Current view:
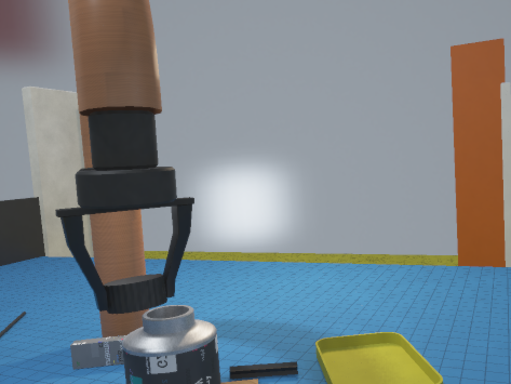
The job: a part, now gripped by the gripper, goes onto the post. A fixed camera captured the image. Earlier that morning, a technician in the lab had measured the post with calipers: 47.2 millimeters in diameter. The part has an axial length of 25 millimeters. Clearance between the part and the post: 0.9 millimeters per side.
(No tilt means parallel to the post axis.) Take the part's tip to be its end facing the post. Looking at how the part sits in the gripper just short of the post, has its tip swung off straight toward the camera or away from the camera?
Its tip has swung 5° toward the camera.

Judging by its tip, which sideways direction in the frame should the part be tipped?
Left

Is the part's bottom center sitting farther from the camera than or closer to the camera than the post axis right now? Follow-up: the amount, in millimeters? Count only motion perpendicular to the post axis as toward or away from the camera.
Can't tell exactly from this view: probably between 6.0 mm closer and 10.0 mm farther. I'd look again from closer, or from another side.
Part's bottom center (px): (137, 306)
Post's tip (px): (168, 311)
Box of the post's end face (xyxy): [143, 304, 192, 319]
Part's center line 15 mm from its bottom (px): (135, 290)
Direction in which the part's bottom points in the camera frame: [0.14, 0.99, 0.01]
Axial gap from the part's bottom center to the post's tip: 9.4 mm
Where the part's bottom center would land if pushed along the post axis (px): (138, 316)
